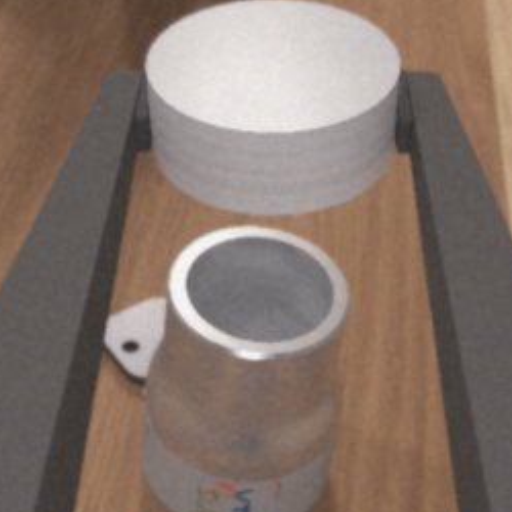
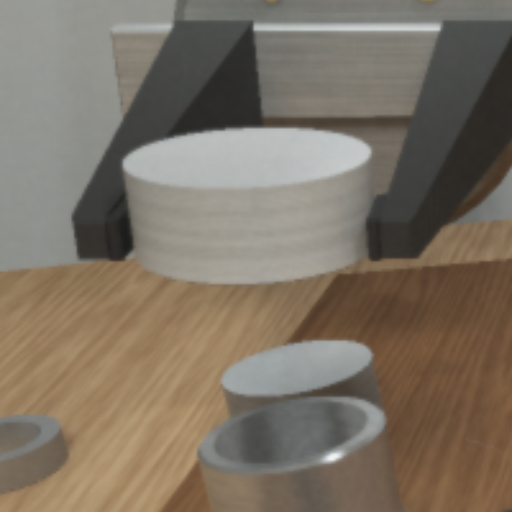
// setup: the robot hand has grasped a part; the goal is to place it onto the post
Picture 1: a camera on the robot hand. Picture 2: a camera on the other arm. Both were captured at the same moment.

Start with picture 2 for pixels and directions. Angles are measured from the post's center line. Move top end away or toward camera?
away
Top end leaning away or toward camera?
toward
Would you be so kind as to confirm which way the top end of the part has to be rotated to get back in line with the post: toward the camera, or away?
Away
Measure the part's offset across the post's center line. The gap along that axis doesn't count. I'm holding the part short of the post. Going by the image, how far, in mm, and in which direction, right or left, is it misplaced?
1.1 mm, right
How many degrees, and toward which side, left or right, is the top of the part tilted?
6 degrees, right
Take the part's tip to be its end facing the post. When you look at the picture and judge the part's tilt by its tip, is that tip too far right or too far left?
The tip is too far left.
